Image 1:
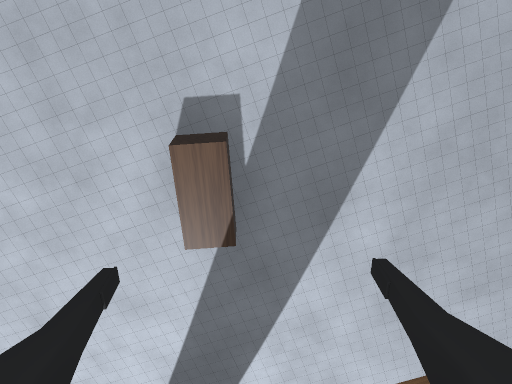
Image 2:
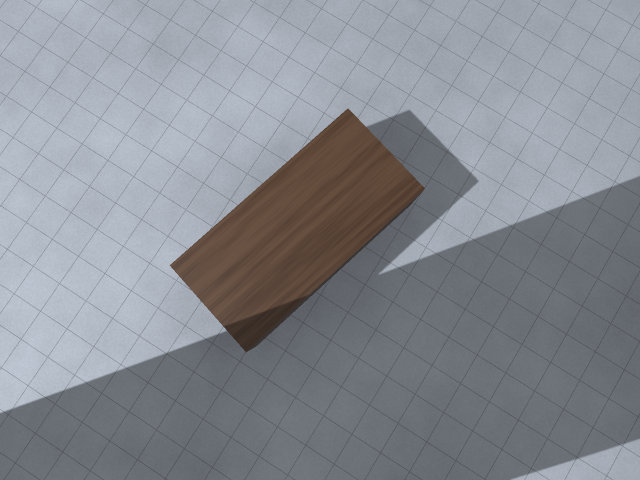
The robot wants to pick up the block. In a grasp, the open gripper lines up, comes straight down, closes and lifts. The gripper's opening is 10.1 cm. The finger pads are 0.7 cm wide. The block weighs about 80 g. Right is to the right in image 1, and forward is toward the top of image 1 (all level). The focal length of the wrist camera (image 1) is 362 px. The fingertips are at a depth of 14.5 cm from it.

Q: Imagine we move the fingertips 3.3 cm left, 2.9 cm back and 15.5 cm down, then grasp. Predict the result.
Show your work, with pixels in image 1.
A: Open fingertips: (141, 192) and (264, 189)
Their height above the table: 2.5 cm
Way in: clear.
The fingers overlap it by 0.8 cm from their tips.
Width at the pads: 4.3 cm
Once gripped, the pads press on it head-on.
Weight: about 80 g
Center of mass: (206, 191), 0.4 cm horizontally from the middle of where it's gripped
The pads can hold that.
Answer: It's held firmly, and lifts cleanly.

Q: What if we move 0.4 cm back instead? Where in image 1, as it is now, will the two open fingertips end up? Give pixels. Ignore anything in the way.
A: (120, 281) and (370, 273)

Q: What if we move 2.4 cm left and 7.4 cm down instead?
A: (116, 200) and (289, 195)
